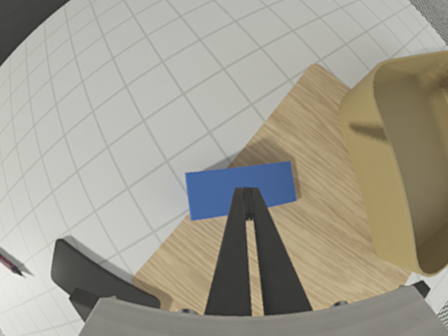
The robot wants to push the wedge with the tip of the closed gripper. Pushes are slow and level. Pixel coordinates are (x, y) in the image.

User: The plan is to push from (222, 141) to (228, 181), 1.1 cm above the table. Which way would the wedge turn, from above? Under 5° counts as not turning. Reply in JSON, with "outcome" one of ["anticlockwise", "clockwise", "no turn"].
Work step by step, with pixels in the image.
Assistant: In the image, it goes mostly down.
The center of mass is at (230, 191).
The push's line passes through the center of mass.
Pushing down, through the center of mass, slides it with almost no turn.
Answer: {"outcome": "no turn"}
